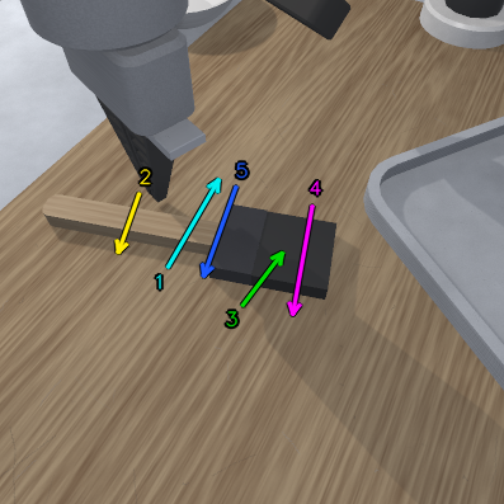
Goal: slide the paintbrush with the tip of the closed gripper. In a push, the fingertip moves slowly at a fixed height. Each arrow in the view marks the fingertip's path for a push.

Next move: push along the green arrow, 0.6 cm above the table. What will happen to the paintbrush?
It slides, and turns counterclockwise by about 15° (seen from above).
